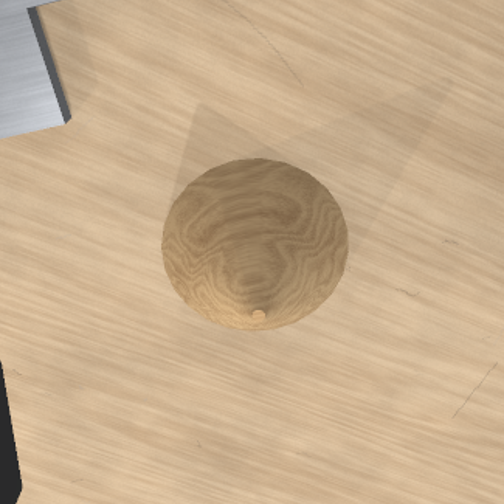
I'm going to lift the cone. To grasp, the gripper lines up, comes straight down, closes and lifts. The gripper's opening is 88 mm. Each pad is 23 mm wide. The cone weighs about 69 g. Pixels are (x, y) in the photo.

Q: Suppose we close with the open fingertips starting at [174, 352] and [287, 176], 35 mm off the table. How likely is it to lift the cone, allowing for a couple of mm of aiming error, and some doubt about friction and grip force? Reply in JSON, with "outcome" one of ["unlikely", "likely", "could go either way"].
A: {"outcome": "could go either way"}
